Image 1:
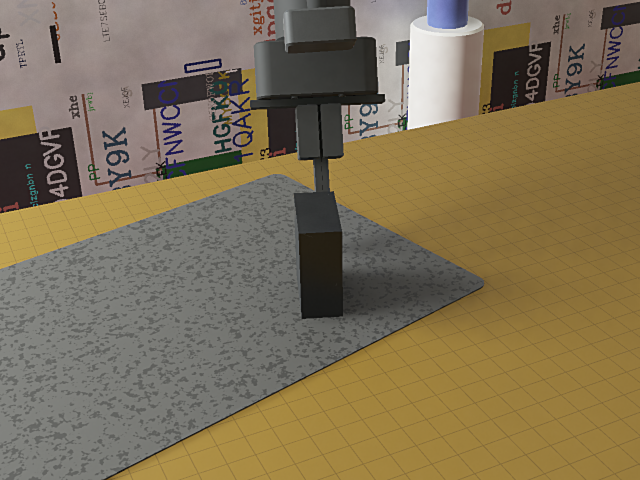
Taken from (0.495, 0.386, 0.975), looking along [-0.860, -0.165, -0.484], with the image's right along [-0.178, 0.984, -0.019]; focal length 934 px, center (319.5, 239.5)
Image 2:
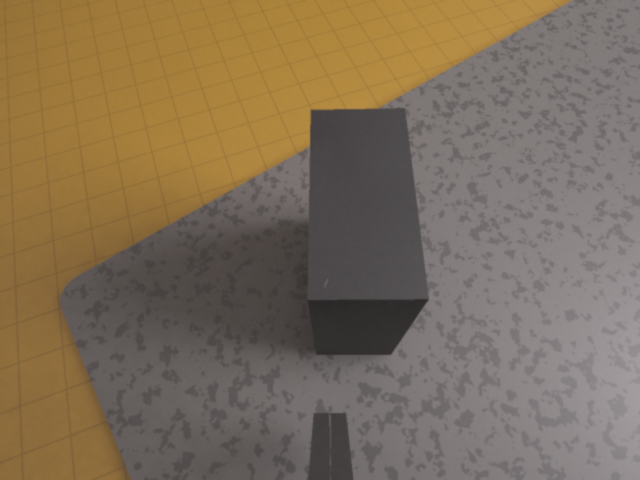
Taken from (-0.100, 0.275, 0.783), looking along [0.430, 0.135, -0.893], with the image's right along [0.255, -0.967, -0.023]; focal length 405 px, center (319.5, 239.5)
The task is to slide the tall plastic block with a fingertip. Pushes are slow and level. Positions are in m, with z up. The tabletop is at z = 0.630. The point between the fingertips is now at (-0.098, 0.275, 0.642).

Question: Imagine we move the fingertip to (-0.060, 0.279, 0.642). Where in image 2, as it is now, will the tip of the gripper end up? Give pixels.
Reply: (346, 320)

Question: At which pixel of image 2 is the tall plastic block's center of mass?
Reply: (355, 246)

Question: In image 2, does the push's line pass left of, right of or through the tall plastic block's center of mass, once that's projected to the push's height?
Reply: Through it

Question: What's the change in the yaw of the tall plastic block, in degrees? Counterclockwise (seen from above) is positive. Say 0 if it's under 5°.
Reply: 0

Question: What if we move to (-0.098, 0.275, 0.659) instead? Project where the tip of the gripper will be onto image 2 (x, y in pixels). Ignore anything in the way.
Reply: (330, 436)

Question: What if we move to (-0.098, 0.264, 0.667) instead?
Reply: (371, 448)
